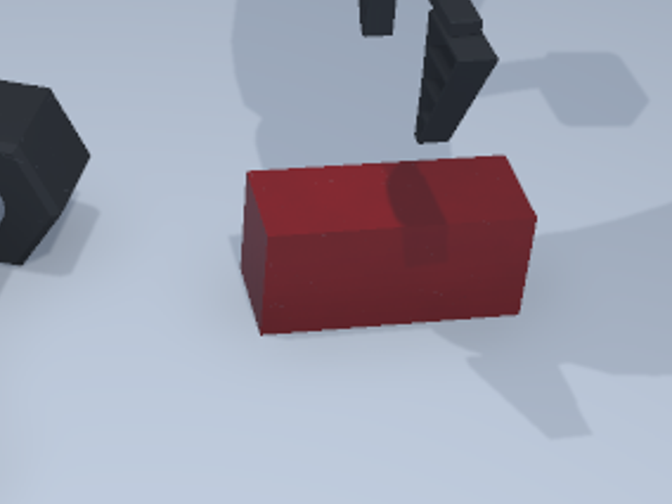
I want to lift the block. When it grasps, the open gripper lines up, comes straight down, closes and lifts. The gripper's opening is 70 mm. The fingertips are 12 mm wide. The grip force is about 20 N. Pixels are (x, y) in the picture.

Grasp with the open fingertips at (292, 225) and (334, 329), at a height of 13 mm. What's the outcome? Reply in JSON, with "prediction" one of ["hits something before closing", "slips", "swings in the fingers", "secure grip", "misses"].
{"prediction": "secure grip"}
